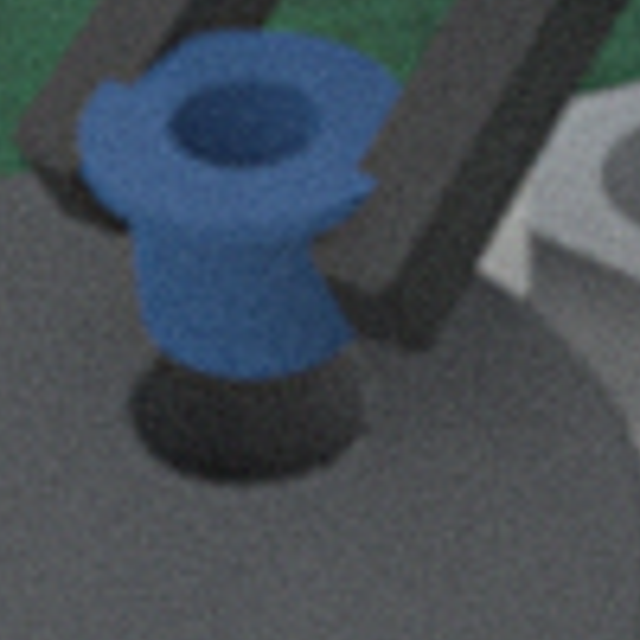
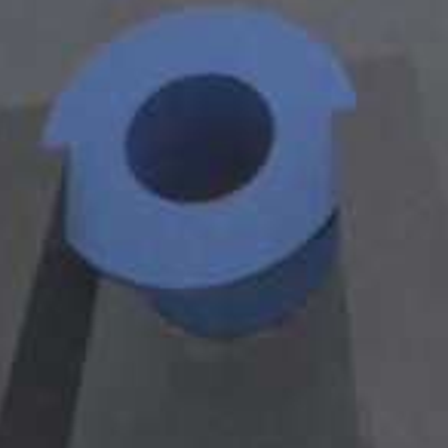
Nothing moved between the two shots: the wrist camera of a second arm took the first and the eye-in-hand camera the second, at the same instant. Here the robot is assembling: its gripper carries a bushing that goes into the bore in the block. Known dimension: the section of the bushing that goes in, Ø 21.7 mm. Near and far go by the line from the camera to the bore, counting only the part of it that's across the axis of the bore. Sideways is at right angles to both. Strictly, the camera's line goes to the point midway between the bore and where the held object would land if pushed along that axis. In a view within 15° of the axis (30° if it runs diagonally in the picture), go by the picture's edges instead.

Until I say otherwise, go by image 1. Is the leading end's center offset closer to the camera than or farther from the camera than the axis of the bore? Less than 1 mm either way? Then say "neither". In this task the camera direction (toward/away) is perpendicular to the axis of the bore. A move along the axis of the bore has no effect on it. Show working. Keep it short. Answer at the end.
Image 1: leading end at (255, 299), bore at (251, 397)
Image 2: leading end at (236, 233), bore at (233, 238)
Let g be the gap along the axis, d the offset away from image 1's camera, and s the offset to the right in image 1
s ≈ 1.1 mm
In image 1 it looks 9.2 mm out along the axis: 0.74 g + 0.67 d = 9.2
In image 2 it looks 0.4 mm out along the axis: 0.46 g - 0.83 d - 0.32 s = 0.4
Solving: g = 8.8 mm, d = 4.0 mm
Final answer: farther
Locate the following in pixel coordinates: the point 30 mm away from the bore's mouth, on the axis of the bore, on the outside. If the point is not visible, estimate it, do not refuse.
(233, 142)
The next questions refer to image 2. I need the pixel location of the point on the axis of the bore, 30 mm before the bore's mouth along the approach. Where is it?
(180, 97)
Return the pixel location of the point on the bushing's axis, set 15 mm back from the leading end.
(210, 164)
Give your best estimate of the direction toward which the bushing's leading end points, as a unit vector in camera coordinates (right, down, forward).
[0.08, 0.57, 0.82]
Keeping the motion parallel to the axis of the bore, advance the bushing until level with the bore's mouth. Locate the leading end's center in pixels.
(248, 268)
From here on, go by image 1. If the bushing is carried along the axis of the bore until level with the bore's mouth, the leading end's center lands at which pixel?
(260, 369)
